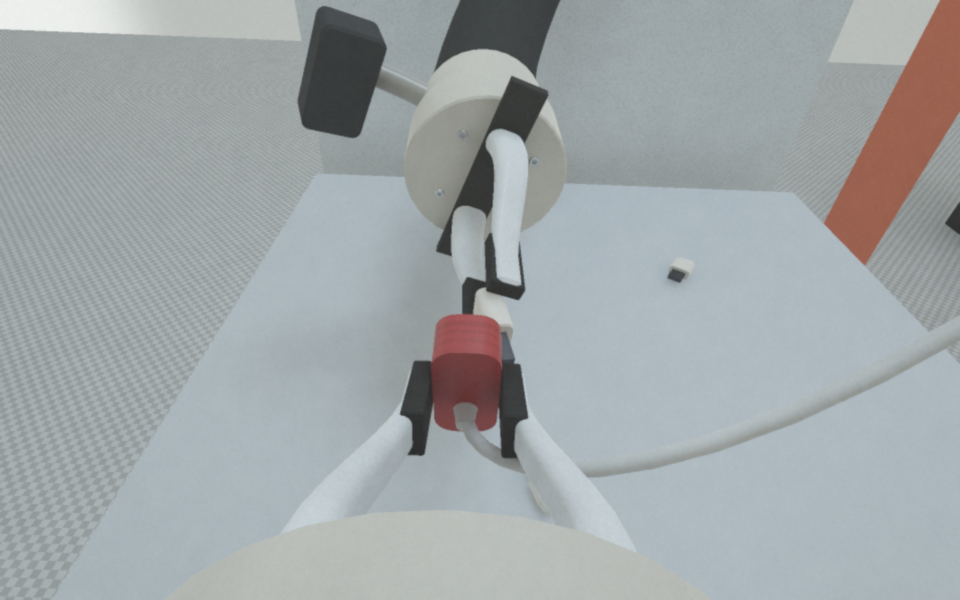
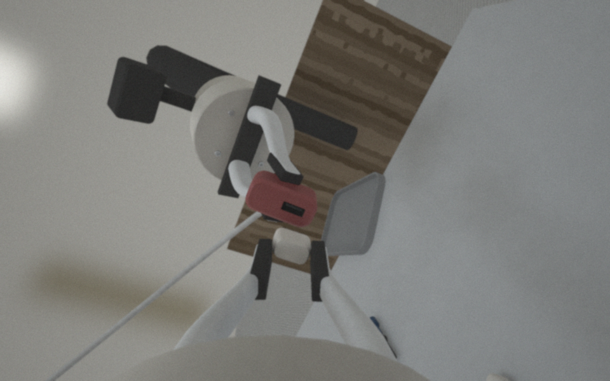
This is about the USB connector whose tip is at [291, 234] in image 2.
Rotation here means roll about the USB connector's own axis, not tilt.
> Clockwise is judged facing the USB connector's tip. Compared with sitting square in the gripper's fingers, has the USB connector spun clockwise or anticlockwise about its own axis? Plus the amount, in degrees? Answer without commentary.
Anticlockwise, 17 degrees
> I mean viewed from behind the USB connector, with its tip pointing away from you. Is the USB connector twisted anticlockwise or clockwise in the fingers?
Clockwise
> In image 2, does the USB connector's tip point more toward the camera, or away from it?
Away
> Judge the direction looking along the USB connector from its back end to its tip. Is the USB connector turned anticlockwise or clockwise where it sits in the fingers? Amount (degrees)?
Clockwise, 17 degrees
